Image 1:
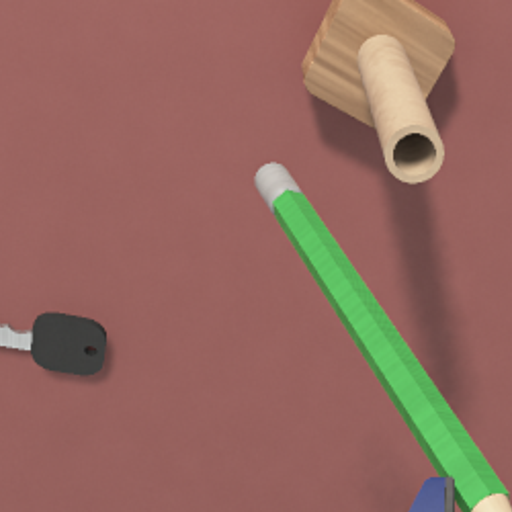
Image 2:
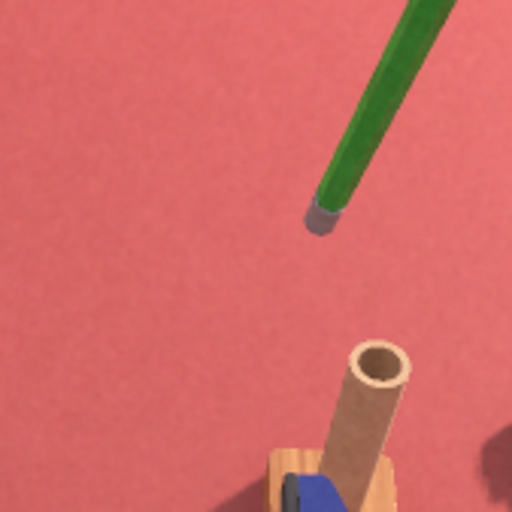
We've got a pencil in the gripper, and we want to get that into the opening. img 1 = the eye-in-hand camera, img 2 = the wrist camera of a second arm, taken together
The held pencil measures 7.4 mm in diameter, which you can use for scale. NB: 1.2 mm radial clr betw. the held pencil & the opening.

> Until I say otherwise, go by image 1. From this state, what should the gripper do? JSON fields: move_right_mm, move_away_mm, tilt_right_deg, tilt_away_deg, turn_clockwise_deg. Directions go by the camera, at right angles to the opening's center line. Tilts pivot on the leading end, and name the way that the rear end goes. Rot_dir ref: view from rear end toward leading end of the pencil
{"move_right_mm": 31.4, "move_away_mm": 7.4, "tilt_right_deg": -15, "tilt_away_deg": -7, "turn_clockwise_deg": 0}
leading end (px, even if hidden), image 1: (270, 177)
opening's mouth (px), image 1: (414, 154)
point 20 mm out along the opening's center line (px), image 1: (429, 197)
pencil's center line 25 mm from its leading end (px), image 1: (314, 244)
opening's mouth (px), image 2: (380, 363)
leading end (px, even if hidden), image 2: (318, 223)
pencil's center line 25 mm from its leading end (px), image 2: (349, 163)
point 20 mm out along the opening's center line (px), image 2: (399, 302)
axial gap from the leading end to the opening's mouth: 0.0130 m
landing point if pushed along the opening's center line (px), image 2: (309, 263)
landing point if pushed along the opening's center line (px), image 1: (267, 149)
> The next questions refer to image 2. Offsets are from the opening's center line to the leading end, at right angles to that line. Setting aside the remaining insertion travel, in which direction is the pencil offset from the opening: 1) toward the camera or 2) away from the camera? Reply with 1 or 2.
2
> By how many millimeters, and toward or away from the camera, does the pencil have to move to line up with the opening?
24.3 mm toward the camera.
